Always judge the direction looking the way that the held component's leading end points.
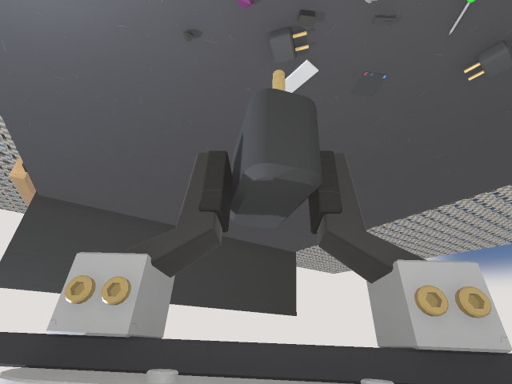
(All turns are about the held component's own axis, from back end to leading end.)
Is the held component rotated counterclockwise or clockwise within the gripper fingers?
clockwise
